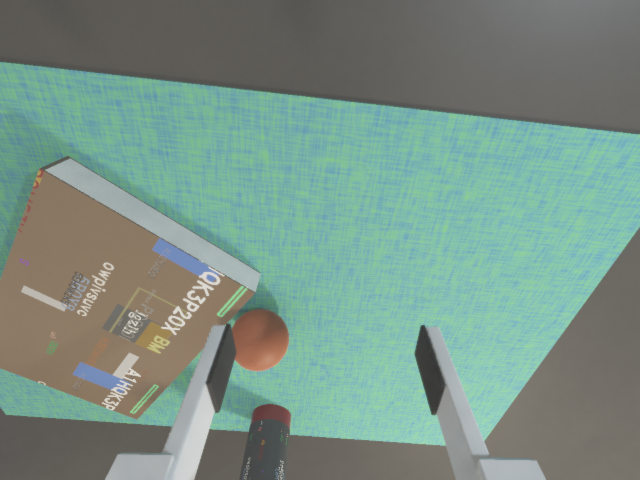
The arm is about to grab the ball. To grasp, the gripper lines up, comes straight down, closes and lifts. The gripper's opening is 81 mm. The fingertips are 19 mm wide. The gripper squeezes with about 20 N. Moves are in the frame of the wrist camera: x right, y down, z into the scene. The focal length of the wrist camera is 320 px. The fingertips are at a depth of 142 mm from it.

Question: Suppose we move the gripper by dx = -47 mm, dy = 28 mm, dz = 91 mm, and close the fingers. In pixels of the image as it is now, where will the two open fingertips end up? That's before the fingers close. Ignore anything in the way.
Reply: [202, 337] and [314, 338]

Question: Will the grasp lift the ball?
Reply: Yes
